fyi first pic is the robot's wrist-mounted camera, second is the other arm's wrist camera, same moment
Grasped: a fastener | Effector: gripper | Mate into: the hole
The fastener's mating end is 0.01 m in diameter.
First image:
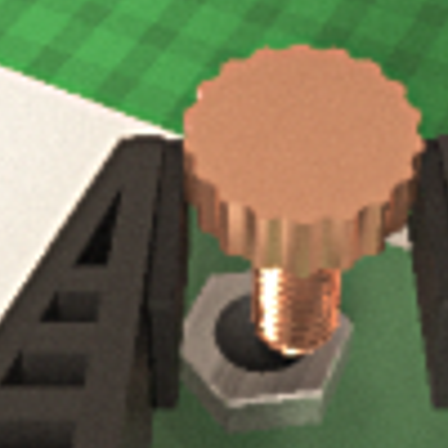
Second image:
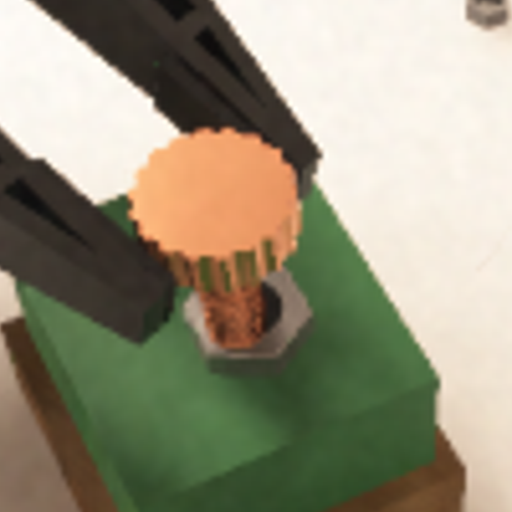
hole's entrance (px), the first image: (263, 331)
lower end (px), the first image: (295, 319)
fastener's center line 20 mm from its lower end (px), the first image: (299, 212)
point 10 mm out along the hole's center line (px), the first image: (263, 276)
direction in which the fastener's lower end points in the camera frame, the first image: [-0.01, 0.71, 0.71]
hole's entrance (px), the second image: (247, 308)
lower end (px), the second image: (237, 326)
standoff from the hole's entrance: 0 mm
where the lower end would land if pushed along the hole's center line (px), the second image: (237, 327)
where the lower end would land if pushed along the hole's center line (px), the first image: (295, 321)
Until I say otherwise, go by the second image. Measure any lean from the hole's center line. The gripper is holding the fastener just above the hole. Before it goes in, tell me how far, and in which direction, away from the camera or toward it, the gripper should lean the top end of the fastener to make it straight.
2 degrees, toward the camera
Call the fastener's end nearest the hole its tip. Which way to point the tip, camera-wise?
Away from the camera.
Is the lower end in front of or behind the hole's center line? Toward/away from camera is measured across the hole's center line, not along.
in front
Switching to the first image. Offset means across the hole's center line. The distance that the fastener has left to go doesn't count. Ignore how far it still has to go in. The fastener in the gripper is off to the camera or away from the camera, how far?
Away from the camera, 1 mm.
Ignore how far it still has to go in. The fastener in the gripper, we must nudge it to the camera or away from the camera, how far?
To the camera, 1 mm.
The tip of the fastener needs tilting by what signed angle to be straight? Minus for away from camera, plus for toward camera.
+3°
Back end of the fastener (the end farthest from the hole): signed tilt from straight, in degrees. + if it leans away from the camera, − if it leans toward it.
-3°
